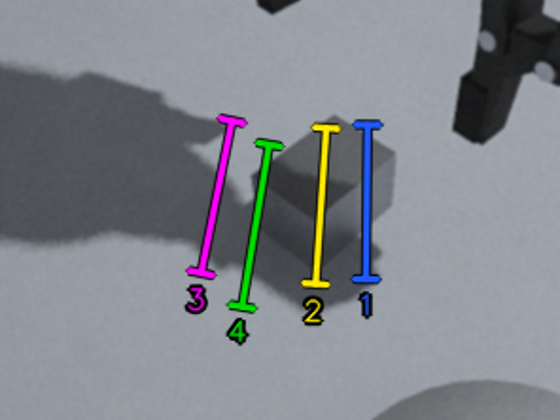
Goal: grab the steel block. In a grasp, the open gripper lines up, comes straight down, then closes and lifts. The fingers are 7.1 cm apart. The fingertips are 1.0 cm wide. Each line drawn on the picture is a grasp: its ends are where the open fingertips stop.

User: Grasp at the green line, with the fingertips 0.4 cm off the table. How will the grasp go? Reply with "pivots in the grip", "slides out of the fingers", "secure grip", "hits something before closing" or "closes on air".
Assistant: slides out of the fingers
